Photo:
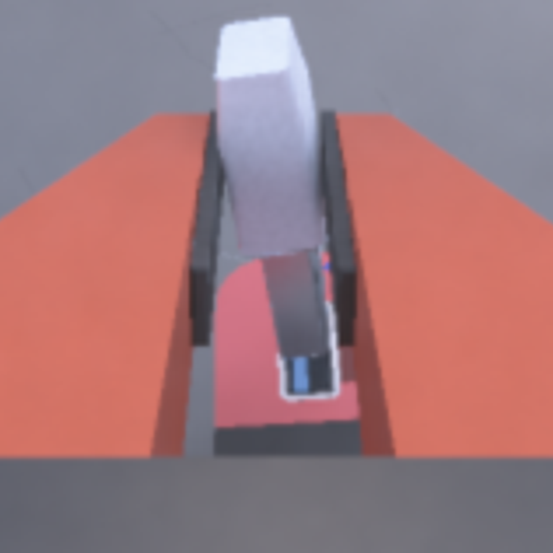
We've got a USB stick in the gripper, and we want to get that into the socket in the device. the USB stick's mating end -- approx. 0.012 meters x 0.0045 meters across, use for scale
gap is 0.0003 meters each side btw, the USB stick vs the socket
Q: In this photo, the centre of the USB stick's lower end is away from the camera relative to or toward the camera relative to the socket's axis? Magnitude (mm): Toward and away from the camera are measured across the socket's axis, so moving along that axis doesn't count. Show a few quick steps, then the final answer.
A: Lower end at (303, 319), socket at (307, 348)
Gap along the axis ≈ 10.2 mm
Pushed straight in, it lands at (308, 393)
Its miss has a component of 44.8 px toward the camera
Scale that way ≈ 7.5 px/mm
Offset = 44.8 / 7.5 = 6.0 mm
So: 6.0 mm toward
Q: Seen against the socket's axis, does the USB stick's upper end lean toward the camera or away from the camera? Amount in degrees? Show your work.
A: If it were straight, the USB stick would be seen about 45° from end-on
It's seen about 54° from end-on
Its upper end leans 54 - 45 = 9° away from the camera, so its lower end points toward the camera
So: 9° away
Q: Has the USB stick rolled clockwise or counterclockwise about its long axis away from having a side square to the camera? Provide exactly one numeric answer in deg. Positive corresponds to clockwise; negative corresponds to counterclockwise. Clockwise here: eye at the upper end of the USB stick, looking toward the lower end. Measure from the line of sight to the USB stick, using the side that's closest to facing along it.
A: 6
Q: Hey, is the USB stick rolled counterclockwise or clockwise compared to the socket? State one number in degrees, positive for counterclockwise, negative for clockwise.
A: -2
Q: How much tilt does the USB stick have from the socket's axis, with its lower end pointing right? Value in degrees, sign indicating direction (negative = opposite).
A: 6
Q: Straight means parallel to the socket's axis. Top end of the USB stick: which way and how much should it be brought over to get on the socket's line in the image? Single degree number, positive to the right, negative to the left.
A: 6°
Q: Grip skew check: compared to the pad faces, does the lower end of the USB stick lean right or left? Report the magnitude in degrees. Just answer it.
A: 9° right
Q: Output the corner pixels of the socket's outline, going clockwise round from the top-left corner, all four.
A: (281, 306), (327, 303), (335, 393), (285, 396)
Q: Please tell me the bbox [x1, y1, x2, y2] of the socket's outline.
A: [281, 303, 335, 396]
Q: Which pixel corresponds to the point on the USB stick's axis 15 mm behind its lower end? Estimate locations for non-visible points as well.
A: (279, 186)
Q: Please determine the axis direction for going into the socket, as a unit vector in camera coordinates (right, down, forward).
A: [0.05, 0.87, 0.49]
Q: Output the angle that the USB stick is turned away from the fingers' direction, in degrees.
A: 82
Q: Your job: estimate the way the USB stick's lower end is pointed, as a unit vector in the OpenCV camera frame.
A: [0.16, 0.93, 0.34]
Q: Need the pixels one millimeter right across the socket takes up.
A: 9.5
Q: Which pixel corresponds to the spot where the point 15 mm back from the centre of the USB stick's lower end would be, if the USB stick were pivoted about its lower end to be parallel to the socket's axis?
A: (296, 199)
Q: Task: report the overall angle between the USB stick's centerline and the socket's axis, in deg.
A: 11
